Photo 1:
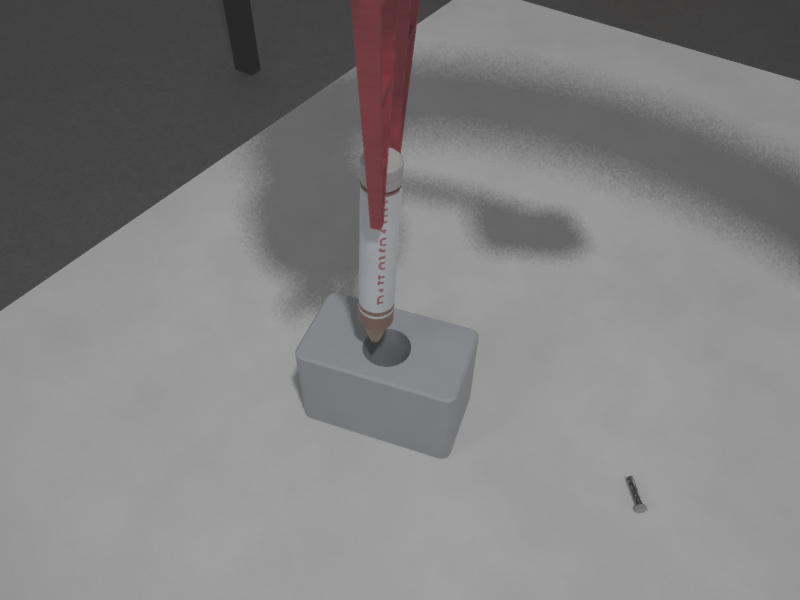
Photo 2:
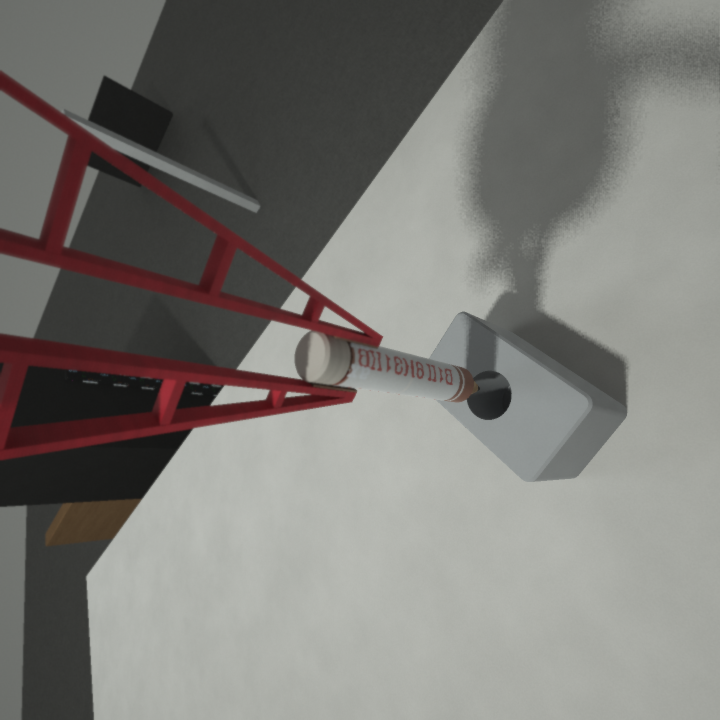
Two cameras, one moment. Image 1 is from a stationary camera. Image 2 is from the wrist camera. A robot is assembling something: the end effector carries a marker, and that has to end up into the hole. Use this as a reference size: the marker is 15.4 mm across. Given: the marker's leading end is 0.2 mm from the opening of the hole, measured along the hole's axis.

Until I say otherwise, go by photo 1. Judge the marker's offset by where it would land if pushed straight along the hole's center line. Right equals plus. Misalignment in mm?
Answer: -5.5 mm
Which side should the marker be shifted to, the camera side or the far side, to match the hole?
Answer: The camera side, 1.6 mm.
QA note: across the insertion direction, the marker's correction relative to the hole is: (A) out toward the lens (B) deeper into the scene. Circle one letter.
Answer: A
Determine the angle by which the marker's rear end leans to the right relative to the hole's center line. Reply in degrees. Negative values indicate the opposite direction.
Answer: 3
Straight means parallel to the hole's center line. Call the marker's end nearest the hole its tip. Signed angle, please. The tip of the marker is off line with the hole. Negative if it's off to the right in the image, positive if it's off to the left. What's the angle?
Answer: 3°
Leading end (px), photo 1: (374, 344)
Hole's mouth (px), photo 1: (386, 347)
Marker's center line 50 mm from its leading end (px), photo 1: (377, 267)
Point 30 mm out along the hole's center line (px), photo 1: (386, 303)
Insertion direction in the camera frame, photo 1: [-0.01, 0.67, 0.74]
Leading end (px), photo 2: (478, 388)
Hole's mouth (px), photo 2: (488, 395)
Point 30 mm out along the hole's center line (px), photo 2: (451, 387)
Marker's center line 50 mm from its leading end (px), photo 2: (416, 376)
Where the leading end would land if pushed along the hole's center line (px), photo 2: (478, 388)
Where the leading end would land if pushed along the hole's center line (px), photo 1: (374, 344)
